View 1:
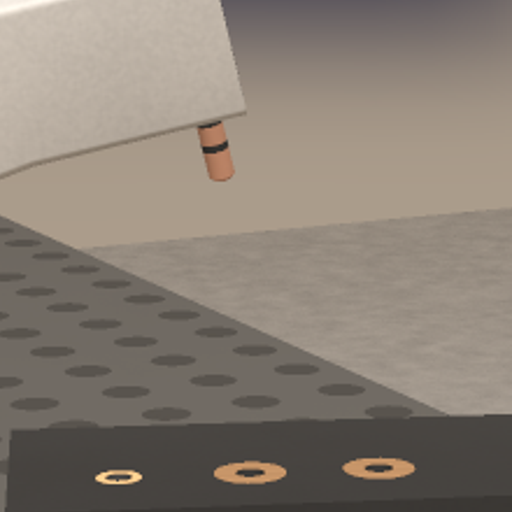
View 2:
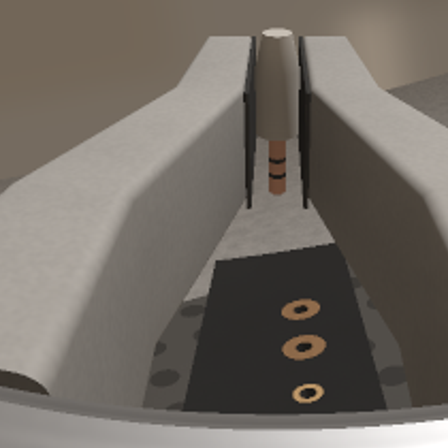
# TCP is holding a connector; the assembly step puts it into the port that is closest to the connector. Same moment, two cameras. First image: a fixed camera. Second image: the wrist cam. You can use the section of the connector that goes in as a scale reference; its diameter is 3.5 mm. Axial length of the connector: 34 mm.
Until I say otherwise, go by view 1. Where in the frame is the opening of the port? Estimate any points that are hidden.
(250, 472)
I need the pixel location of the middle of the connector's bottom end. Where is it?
(222, 178)
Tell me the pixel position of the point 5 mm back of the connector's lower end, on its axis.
(214, 142)
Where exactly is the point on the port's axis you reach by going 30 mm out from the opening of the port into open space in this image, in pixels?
(246, 259)
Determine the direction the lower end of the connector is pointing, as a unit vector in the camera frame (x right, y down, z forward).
[0.17, 0.85, 0.50]
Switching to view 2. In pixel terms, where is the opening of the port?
(304, 347)
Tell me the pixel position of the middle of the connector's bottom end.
(277, 192)
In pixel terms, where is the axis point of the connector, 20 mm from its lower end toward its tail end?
(277, 103)
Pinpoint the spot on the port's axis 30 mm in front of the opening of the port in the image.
(282, 235)
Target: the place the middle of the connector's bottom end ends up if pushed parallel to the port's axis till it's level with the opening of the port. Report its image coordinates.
(307, 353)
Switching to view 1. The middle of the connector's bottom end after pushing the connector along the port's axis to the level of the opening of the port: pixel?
(229, 475)
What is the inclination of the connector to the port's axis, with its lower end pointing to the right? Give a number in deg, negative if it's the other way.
12
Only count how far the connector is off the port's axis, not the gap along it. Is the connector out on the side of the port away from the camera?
No
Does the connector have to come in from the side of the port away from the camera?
No
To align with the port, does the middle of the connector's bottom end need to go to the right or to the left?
right
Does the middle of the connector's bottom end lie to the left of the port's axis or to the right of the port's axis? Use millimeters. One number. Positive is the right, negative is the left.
-3
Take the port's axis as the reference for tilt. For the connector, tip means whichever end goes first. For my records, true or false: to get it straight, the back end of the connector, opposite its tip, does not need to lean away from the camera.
False
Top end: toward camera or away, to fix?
away
